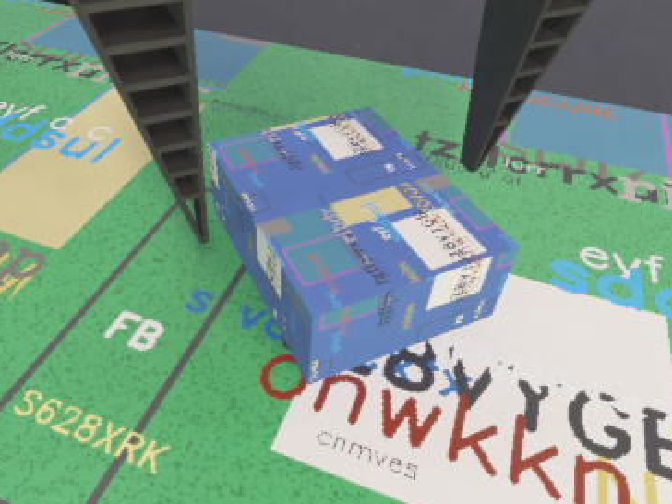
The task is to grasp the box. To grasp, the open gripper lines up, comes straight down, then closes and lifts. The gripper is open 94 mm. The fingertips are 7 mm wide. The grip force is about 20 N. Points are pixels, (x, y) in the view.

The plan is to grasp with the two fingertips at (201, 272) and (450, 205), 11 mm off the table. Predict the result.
It's held firmly, and lifts cleanly.
